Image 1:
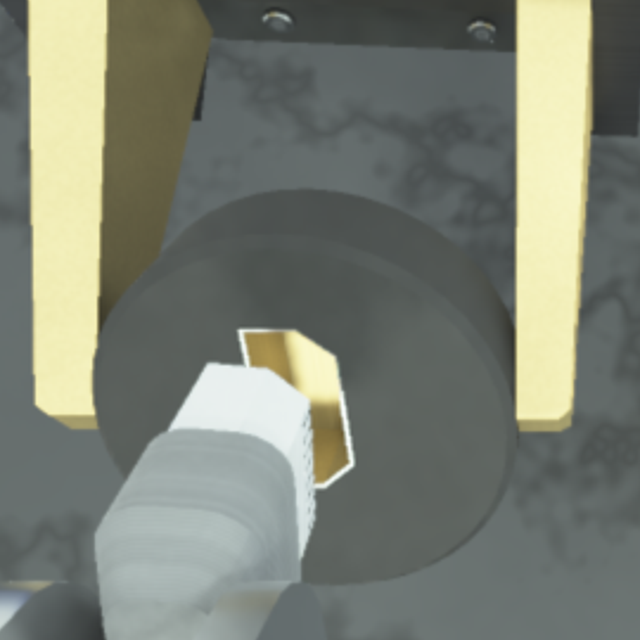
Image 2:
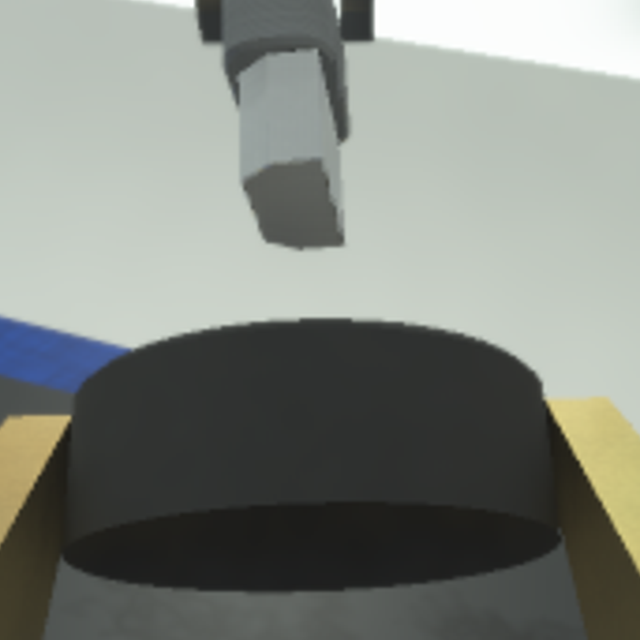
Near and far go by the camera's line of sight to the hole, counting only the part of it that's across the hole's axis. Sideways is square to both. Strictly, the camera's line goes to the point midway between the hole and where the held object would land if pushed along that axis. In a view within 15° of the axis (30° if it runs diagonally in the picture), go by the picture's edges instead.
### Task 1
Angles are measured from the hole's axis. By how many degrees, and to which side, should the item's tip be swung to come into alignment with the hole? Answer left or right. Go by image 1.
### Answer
1.5 degrees, right
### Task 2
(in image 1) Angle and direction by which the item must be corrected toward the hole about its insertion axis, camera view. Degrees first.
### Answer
6.5° counterclockwise
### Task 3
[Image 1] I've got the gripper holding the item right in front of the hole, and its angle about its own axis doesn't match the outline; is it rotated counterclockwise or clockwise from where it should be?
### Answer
It's rotated 6.5° clockwise from where it should be.
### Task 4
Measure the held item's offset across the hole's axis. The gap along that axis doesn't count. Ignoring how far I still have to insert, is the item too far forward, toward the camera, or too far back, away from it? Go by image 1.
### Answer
It's too far forward.
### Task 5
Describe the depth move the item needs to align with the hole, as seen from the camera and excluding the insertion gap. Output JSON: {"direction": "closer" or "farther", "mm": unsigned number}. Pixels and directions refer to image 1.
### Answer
{"direction": "farther", "mm": 6}
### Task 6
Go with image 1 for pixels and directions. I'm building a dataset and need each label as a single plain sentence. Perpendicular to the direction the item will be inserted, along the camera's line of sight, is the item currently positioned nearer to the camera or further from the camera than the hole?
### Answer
It is positioned nearer to the camera.
